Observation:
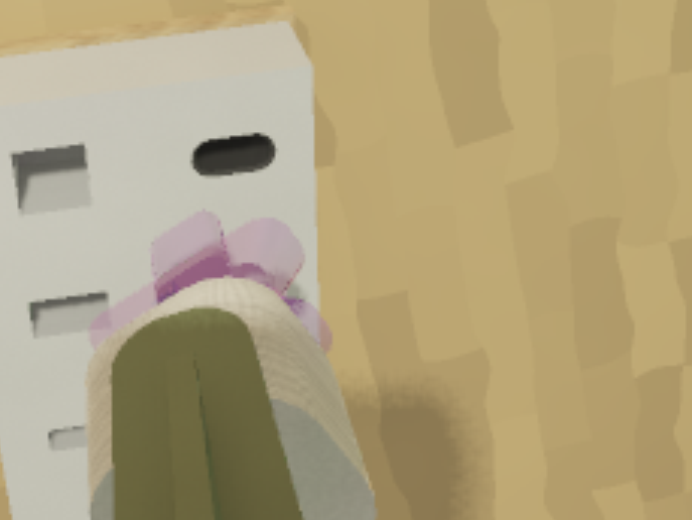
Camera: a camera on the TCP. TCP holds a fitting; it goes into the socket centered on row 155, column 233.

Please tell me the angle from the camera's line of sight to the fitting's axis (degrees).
32
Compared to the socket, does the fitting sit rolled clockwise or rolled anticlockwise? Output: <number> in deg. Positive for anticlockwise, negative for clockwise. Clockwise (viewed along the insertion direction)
30
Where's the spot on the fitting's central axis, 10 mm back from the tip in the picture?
x=191, y=273
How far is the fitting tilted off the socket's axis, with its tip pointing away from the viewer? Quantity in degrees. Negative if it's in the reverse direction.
3
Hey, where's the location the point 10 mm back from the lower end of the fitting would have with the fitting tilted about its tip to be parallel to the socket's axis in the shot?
x=195, y=276
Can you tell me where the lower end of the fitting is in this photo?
x=185, y=235
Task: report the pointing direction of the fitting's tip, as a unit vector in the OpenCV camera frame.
[-0.07, -0.39, 0.92]
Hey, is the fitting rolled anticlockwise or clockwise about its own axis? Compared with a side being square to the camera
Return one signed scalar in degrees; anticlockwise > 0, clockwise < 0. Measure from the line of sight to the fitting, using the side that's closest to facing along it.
25
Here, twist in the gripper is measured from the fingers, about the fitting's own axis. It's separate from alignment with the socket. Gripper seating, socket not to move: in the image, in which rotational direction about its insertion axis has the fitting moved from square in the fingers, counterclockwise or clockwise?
Counterclockwise
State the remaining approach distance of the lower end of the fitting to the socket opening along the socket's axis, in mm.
17.9 mm
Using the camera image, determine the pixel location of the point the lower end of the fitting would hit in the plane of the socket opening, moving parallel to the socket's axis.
x=168, y=172
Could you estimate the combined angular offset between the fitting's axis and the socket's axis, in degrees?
4
